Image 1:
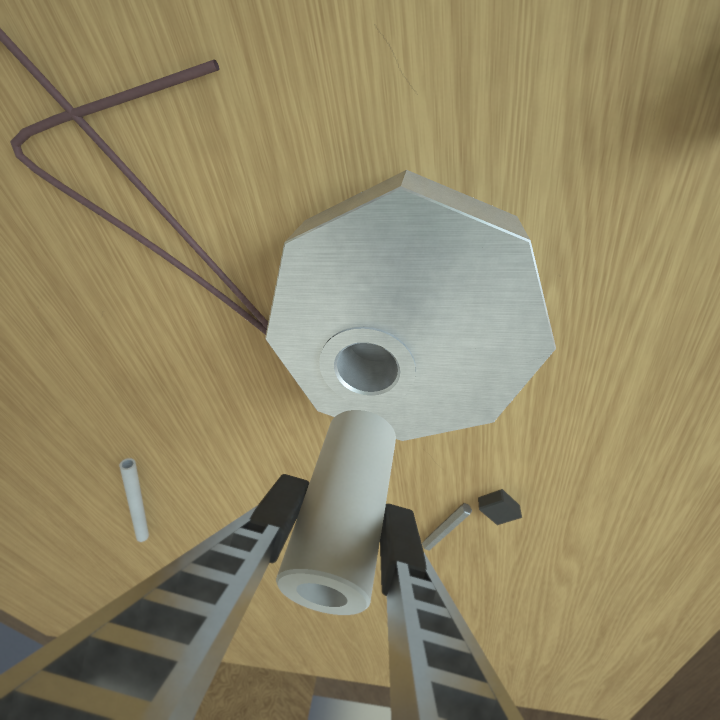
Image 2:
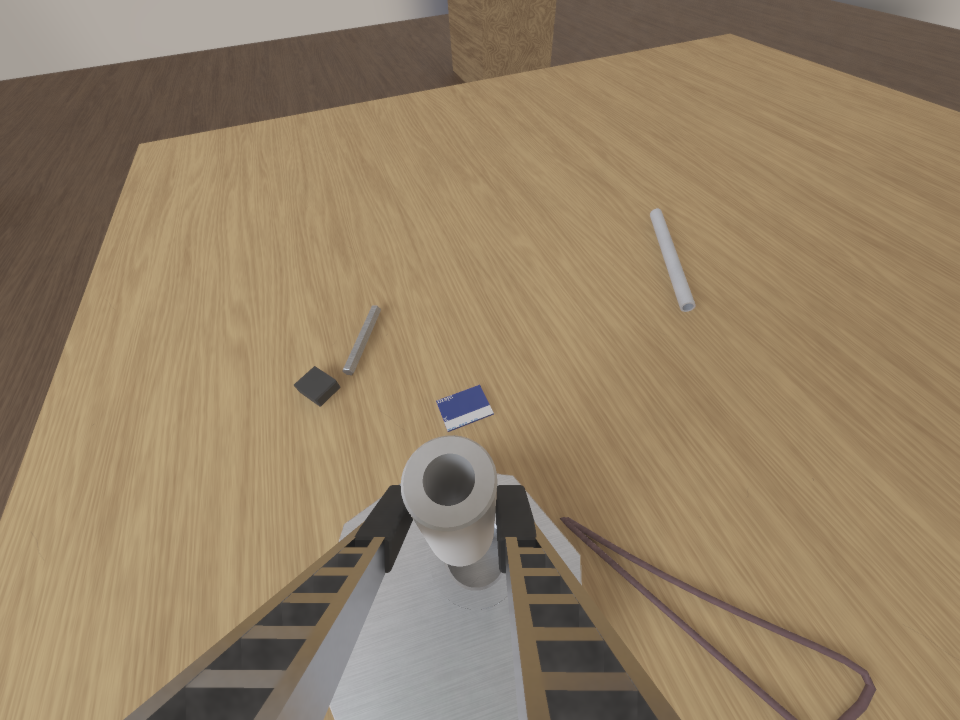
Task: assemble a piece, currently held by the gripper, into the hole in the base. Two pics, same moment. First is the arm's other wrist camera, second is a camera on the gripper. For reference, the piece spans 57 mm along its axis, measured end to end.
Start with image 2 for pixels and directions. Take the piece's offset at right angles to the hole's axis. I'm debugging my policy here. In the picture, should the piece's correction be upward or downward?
Downward

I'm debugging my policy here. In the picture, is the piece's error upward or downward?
Upward

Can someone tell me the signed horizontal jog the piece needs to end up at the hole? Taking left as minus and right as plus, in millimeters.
+4.3 mm

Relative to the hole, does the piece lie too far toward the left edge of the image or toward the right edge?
It lies too far toward the left edge.
